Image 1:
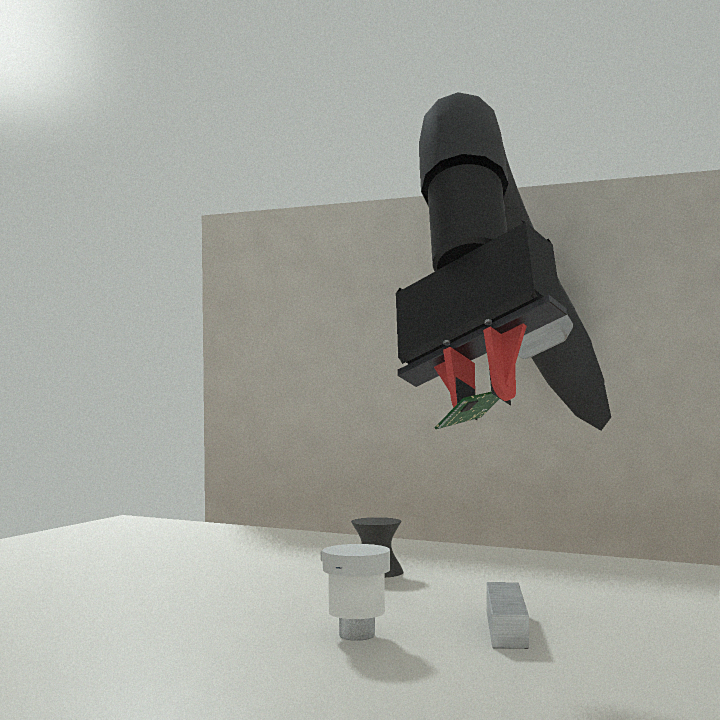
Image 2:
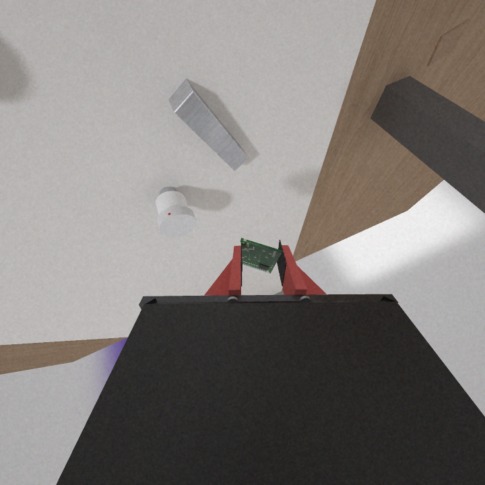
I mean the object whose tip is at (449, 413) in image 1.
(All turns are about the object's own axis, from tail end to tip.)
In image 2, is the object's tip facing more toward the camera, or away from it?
away
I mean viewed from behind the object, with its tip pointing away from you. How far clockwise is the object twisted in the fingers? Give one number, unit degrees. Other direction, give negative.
+19
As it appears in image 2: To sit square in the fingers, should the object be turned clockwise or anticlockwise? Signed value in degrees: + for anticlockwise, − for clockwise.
+19
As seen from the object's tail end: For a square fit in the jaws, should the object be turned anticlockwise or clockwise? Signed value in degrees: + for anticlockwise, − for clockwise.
+19
